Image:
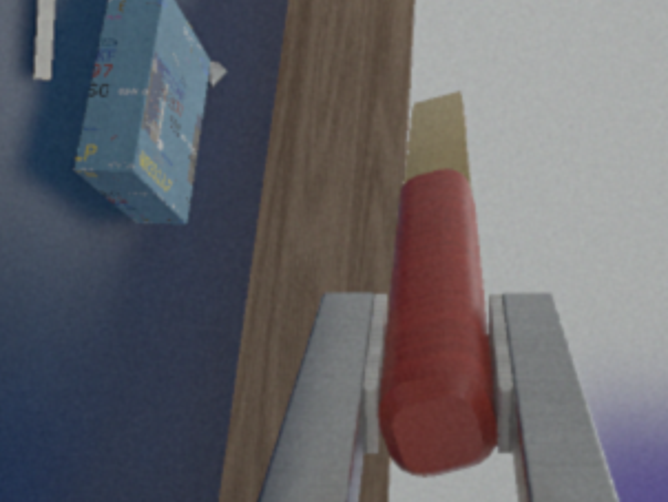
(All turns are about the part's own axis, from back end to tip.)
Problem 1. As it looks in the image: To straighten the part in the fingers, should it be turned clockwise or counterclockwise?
clockwise
